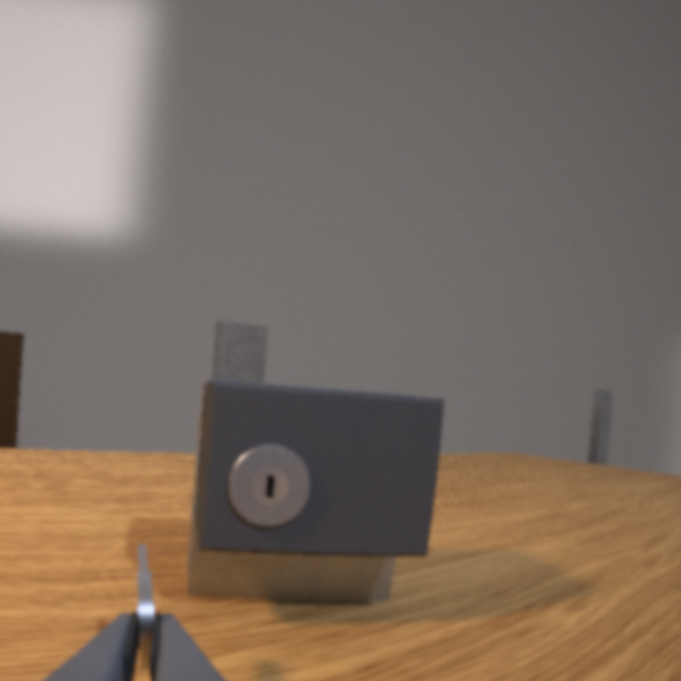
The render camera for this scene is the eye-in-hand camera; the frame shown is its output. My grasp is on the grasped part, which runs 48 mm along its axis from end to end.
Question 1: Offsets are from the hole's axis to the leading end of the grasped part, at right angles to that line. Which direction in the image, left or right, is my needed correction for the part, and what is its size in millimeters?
Right, 42.5 mm
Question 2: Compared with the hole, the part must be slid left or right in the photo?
Right
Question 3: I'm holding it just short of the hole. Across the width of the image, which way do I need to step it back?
To the right.
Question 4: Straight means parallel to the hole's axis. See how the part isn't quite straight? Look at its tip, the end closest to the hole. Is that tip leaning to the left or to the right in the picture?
Left
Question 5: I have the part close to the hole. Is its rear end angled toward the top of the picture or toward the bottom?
Bottom
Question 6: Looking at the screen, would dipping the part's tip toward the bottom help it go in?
Yes
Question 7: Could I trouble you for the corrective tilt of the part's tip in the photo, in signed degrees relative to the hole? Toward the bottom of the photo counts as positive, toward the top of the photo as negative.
+11°
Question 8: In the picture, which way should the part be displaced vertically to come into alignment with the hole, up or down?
Up
